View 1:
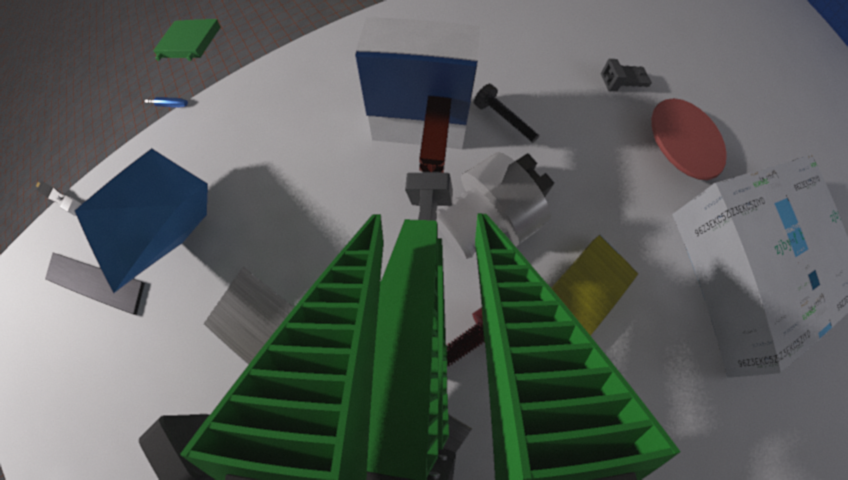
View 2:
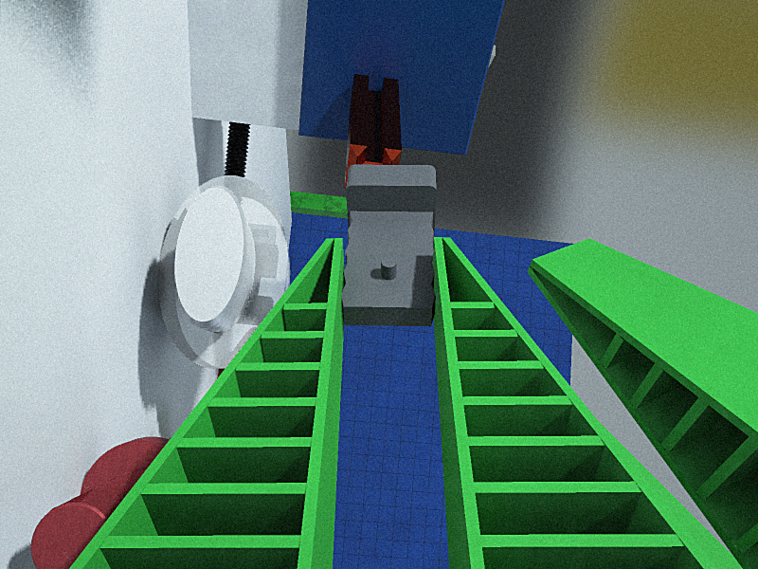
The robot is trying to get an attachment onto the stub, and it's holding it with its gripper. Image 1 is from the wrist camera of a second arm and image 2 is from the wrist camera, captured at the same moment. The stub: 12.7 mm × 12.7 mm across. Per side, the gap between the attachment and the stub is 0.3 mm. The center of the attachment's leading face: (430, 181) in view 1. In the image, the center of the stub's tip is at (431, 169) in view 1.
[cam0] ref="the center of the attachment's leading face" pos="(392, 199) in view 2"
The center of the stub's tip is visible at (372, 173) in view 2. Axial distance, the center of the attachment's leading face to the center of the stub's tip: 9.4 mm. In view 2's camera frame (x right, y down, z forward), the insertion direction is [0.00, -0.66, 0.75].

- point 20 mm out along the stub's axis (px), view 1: (426, 206)
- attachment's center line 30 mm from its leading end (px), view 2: (388, 286)
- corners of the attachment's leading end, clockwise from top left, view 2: (348, 163), (435, 164), (432, 232), (351, 231)
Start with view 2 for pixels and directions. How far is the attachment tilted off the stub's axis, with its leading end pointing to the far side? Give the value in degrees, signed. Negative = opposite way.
-2
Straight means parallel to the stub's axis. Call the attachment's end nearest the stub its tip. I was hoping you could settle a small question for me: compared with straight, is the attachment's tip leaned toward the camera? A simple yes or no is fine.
Yes
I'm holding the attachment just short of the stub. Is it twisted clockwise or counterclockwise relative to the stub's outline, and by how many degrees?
Counterclockwise, 9 degrees.
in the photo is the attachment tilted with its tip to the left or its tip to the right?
right
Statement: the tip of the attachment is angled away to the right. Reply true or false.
true
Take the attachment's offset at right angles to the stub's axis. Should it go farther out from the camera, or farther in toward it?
Farther in toward the camera, 1 mm.
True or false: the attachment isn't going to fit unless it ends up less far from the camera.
True
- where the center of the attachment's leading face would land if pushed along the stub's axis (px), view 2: (391, 177)
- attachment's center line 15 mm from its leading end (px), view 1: (428, 211)
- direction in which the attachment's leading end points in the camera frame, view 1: [0.07, -0.95, 0.29]
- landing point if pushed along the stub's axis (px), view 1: (432, 164)
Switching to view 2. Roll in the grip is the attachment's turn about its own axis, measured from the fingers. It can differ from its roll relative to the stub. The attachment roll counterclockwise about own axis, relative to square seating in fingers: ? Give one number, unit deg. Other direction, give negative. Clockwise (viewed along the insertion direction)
0
